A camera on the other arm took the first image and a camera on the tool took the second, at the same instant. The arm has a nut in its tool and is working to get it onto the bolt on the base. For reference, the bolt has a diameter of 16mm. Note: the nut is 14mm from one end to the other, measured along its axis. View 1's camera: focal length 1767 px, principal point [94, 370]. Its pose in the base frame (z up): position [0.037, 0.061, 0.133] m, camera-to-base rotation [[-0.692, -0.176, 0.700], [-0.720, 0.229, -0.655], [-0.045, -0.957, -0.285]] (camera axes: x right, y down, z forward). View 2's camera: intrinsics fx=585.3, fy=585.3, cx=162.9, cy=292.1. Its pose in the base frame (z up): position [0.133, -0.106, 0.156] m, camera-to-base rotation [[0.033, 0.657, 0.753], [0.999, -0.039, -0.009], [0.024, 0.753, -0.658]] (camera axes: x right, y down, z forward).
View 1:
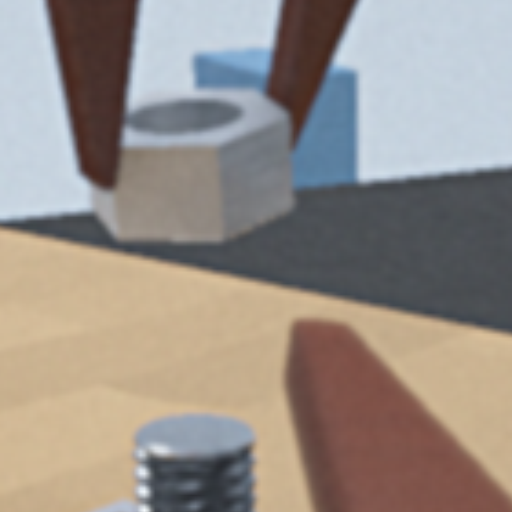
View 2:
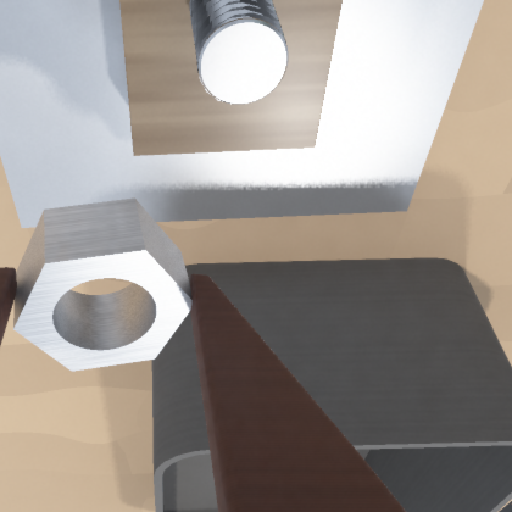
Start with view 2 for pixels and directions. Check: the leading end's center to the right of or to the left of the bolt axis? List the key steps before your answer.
Leading end at [98, 261], bolt at [243, 65]
Gap along the axis ≈ 21.2 mm
Pushed straight on, it lands at [104, 185]
Its miss has a component of 144.1 px to the left
Scale that way ≈ 5.37 px/mm
Offset = 144.1 / 5.37 = 26.8 mm
Answer: left
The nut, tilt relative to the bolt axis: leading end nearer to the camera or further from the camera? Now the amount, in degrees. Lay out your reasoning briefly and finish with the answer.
If it were straight, the nut would be seen about 46° from end-on
It's seen about 41° from end-on
Its back end leans 46 - 41 = 5° nearer to the camera, so its leading end points further from the camera
Answer: 5° further
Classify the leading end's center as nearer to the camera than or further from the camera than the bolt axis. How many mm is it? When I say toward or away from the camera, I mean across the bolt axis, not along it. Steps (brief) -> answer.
View 2: leading end at [98, 261], bolt at [243, 65]
View 1: leading end at [190, 208], bolt at [193, 431]
Let g be the gap along the axis, d the offset away from view 2's camera, and s the offset to the right in view 2
s ≈ -26.8 mm
In view 2 it looks 24.5 mm out along the axis: 0.48 g + 0.85 d + 0.23 s = 24.5
In view 1 it looks 31.6 mm out along the axis: 0.95 g + 0.22 d - 0.24 s = 31.6
Solving: g = 20.9 mm, d = 24.3 mm
Answer: 24.3 mm further
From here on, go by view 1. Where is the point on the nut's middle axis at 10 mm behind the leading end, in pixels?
[185, 141]
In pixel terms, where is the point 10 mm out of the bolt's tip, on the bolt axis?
[191, 355]
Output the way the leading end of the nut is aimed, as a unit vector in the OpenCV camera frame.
[0.09, 0.90, 0.42]
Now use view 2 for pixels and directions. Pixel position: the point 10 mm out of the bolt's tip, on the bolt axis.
[250, 96]
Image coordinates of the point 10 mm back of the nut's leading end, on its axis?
[103, 300]
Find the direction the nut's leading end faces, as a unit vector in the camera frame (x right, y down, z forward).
[-0.15, -0.69, 0.70]
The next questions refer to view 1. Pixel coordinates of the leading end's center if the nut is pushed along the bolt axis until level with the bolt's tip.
[195, 352]
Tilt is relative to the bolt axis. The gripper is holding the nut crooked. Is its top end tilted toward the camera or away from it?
toward
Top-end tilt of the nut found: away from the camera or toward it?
The top end is tilted 8° toward the camera.
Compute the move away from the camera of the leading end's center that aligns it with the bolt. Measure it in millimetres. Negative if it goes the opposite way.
-36.0
